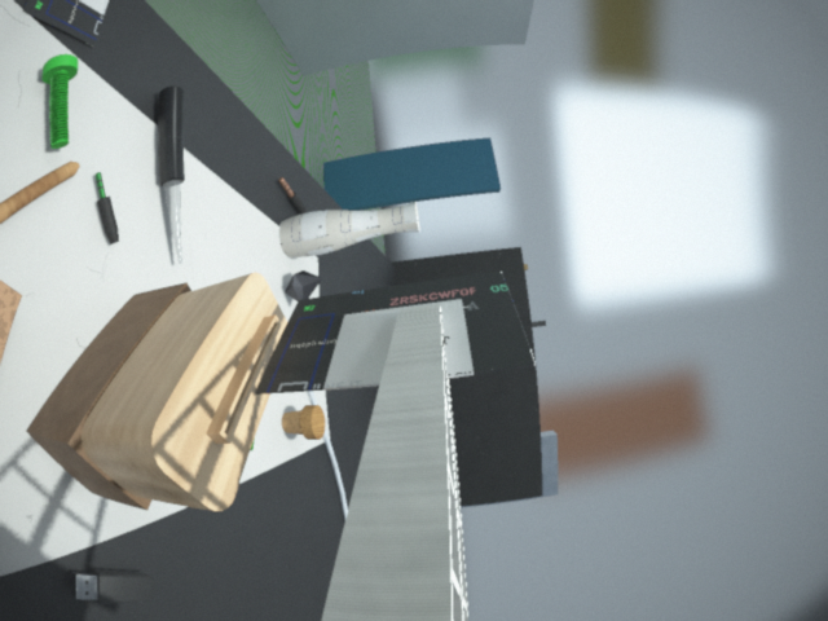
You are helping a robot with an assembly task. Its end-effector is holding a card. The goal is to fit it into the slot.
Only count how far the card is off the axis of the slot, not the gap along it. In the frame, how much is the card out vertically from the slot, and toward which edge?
9 mm, toward the top edge

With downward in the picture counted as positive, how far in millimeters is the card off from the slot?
-9 mm

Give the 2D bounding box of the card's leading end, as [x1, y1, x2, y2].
[255, 301, 297, 391]

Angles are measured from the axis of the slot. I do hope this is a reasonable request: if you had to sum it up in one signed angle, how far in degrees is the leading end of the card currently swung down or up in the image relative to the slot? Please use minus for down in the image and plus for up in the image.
+3°

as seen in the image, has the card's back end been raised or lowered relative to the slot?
it's been lowered.

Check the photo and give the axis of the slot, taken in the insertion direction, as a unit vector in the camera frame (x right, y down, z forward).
[-0.97, 0.18, 0.15]

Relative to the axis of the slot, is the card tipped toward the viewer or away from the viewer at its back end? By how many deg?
away, 2°

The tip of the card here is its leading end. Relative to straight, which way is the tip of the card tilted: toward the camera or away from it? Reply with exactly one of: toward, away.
toward

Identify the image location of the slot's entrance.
(254, 370)

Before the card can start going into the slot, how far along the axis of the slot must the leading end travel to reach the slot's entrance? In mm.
5 mm

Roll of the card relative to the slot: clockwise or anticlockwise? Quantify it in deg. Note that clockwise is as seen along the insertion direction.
clockwise, 1°

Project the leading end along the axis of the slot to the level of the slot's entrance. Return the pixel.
(267, 342)

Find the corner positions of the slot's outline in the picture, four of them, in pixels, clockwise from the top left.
(275, 322), (277, 325), (229, 433), (226, 430)

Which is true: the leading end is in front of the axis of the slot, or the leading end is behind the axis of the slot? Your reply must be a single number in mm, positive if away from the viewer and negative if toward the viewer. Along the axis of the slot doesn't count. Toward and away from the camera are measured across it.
12

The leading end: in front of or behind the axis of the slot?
behind
